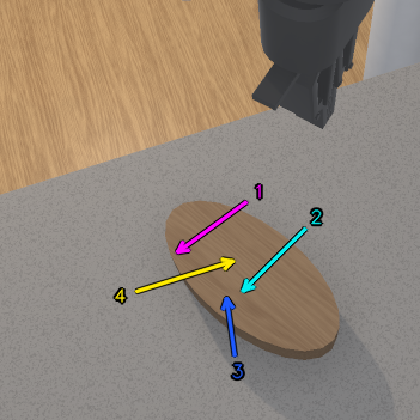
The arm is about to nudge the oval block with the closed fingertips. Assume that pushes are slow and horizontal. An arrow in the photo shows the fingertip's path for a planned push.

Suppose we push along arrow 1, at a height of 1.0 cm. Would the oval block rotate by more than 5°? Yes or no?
Yes
